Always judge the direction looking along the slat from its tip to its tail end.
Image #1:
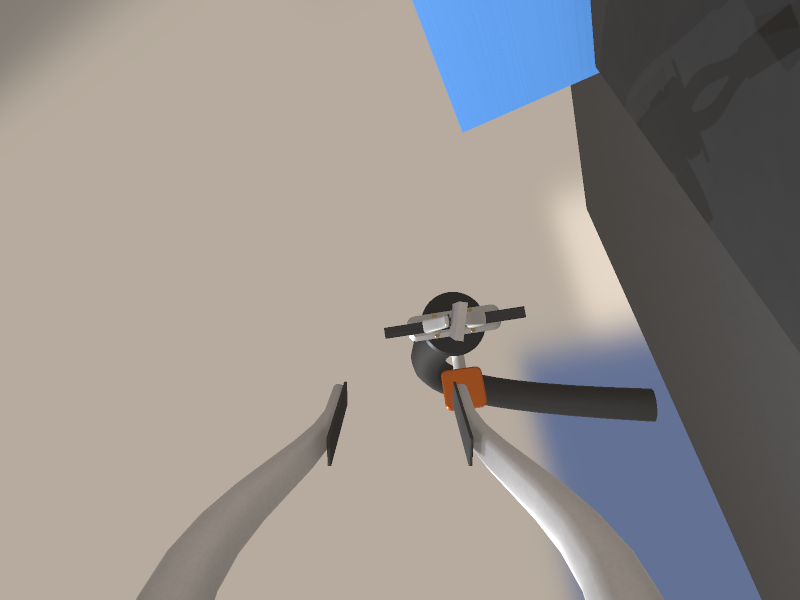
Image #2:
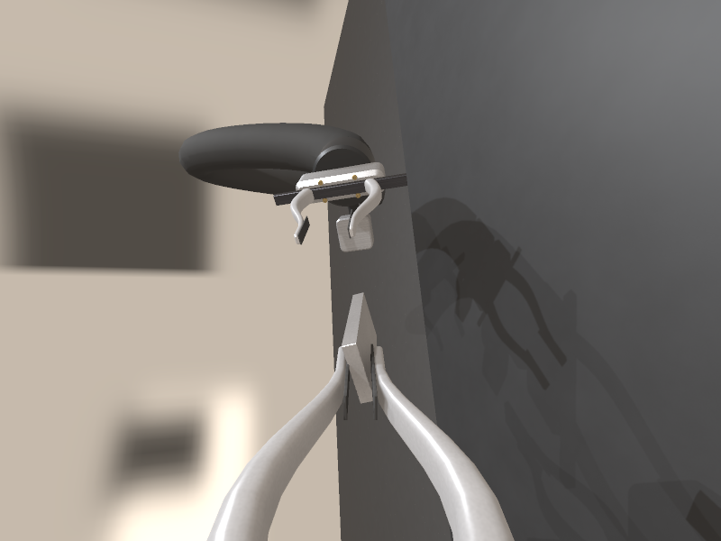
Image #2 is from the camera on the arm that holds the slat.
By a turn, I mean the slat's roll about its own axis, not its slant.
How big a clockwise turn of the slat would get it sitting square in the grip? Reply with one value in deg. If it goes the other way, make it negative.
-16

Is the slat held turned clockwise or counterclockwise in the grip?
Clockwise
